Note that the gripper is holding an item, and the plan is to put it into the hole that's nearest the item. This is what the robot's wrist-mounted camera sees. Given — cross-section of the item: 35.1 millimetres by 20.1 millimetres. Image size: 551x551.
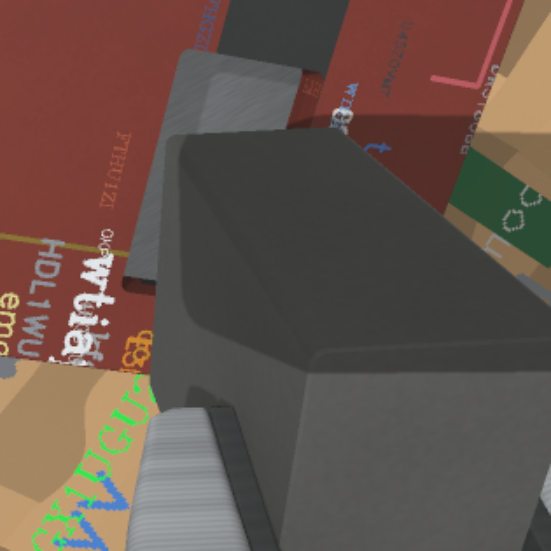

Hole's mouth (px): (219, 186)
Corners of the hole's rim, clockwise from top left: (182, 47), (326, 73), (252, 309), (119, 291)
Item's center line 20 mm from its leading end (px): (297, 358)
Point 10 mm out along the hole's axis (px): (244, 207)
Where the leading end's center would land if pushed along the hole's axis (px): (186, 213)
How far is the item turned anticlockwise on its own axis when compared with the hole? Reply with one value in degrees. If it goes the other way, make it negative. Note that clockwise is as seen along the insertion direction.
13
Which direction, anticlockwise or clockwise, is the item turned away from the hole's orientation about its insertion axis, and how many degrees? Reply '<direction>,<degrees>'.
anticlockwise,13
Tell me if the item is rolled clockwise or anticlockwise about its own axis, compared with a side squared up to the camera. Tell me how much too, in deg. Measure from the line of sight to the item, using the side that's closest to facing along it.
Clockwise, 33 degrees
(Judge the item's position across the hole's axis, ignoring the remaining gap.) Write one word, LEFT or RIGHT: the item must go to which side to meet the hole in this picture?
RIGHT
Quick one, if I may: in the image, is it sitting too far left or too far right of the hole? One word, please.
left
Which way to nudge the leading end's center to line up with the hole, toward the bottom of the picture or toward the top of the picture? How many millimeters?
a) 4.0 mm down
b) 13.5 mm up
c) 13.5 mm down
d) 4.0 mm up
d
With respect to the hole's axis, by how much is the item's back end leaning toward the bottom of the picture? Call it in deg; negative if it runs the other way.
7
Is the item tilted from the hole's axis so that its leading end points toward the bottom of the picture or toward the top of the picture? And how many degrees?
Up, 7 degrees
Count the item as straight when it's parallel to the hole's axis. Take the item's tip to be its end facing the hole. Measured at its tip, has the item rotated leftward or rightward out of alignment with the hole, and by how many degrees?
Rightward, 2°
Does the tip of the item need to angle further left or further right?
Further left
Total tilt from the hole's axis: 7 degrees
